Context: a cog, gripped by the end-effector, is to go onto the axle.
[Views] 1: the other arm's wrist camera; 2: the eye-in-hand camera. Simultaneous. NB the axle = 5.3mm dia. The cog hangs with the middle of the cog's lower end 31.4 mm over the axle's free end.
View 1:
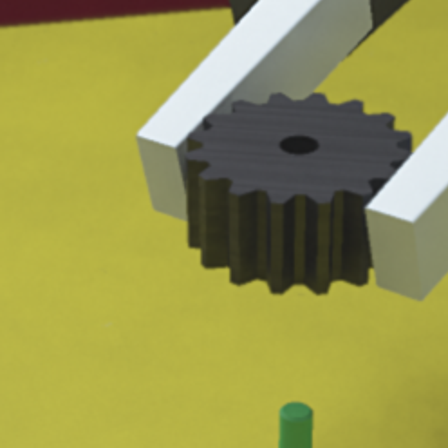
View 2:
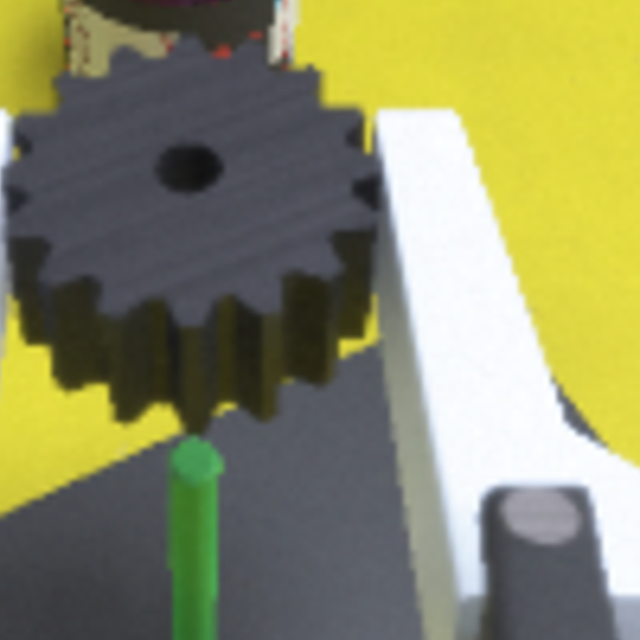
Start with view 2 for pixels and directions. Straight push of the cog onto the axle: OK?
Not yet. Tilt the cog's rear end 2.6° to the near side, pivoting on its bottom. Shift the cog 1 mm to the near side. Then slide it straight on.
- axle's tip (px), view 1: (296, 409)
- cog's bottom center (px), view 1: (297, 234)
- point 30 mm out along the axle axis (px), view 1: (299, 240)
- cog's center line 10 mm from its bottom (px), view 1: (298, 174)
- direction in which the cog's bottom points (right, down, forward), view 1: [0.06, 0.84, 0.53]
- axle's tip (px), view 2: (194, 459)
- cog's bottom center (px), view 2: (193, 278)
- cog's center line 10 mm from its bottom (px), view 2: (190, 206)
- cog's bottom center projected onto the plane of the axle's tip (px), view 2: (193, 453)
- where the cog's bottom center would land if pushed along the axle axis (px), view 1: (293, 411)
